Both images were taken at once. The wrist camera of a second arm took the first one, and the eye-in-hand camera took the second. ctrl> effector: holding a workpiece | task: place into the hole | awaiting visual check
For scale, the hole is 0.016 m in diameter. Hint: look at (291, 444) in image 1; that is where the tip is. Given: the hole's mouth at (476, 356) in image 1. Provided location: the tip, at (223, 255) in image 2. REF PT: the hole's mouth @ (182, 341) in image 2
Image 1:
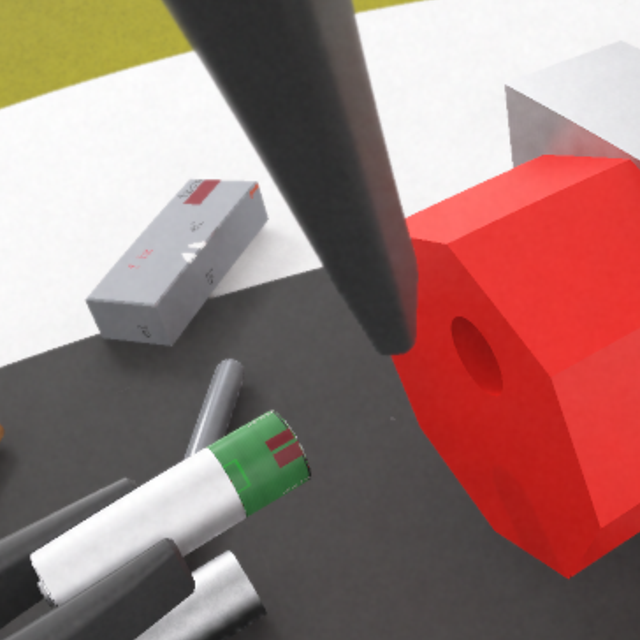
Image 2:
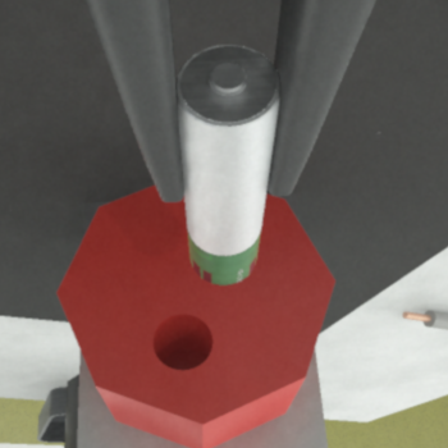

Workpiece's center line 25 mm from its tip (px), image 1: (171, 515)
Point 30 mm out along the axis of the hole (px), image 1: (331, 438)
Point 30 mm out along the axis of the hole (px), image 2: (179, 293)
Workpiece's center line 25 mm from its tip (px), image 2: (225, 189)
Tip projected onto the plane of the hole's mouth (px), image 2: (218, 318)
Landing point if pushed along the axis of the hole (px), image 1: (450, 354)
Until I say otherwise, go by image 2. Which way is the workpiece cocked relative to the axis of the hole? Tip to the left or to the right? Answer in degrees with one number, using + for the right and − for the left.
1
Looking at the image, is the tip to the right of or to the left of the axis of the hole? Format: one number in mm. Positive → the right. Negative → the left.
10
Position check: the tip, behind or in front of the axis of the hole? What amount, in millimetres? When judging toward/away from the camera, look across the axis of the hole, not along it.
Behind, 7 mm
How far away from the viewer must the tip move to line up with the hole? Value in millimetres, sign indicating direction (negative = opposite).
-7
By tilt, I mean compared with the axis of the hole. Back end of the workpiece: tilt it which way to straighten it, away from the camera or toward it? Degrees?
Away from the camera, 2°
